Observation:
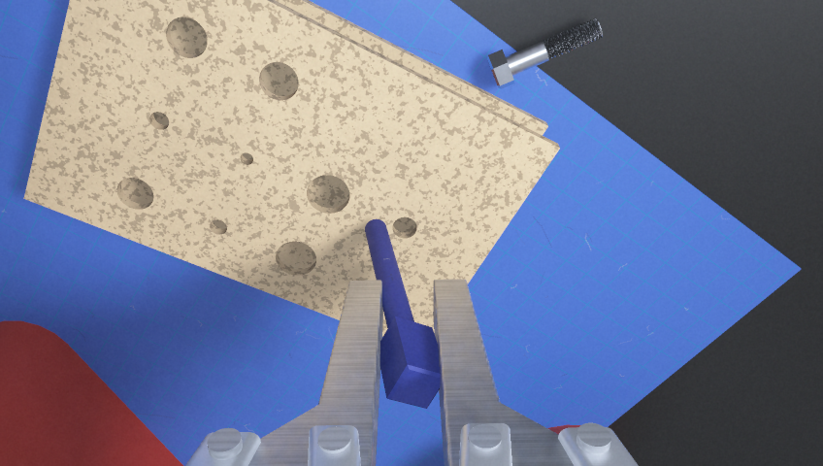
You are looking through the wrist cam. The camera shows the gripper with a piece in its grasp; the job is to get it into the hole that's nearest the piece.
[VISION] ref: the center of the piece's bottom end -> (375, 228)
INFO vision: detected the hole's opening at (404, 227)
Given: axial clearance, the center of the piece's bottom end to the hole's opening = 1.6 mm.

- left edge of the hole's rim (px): (392, 227)
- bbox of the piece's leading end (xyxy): [364, 219, 386, 238]
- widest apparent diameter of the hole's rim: 25 px
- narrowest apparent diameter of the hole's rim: 21 px
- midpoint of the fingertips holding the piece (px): (408, 299)
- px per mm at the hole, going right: 4.0
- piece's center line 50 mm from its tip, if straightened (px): (365, 369)
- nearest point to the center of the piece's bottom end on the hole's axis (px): (404, 231)
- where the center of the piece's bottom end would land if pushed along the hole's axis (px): (375, 225)
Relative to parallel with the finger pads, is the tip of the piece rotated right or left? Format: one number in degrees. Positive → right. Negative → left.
-9
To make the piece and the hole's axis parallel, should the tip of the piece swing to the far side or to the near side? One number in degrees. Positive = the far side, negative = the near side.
-1
